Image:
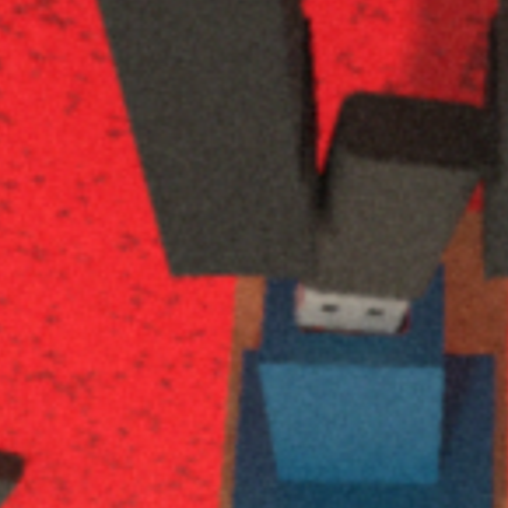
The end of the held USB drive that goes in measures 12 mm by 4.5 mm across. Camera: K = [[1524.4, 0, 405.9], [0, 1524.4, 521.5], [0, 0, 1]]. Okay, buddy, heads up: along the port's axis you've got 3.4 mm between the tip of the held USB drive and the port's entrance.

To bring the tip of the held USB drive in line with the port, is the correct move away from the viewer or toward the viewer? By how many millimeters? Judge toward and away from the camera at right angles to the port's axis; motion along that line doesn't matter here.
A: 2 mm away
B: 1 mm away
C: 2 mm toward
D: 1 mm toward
A
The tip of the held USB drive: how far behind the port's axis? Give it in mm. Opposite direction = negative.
-2
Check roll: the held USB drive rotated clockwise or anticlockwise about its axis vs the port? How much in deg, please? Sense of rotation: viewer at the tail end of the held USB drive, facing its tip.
1° anticlockwise
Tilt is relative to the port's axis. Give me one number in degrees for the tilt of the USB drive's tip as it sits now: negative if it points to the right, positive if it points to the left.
+10°
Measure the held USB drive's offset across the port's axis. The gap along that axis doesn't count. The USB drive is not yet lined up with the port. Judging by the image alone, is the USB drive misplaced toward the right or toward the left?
Toward the left
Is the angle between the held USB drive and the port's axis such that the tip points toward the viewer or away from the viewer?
Away
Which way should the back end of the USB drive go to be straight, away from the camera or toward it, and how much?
Away from the camera, 7 degrees.
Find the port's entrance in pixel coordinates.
(353, 313)
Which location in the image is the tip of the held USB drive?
(345, 311)
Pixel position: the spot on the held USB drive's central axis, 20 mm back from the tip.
(374, 237)
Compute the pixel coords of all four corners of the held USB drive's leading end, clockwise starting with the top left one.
(296, 289), (395, 298), (395, 333), (295, 325)
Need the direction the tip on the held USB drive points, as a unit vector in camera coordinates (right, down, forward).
[-0.19, 0.26, 0.95]
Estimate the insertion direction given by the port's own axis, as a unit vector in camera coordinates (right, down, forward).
[-0.01, 0.38, 0.93]
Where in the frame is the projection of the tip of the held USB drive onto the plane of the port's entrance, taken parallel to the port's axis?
(346, 325)
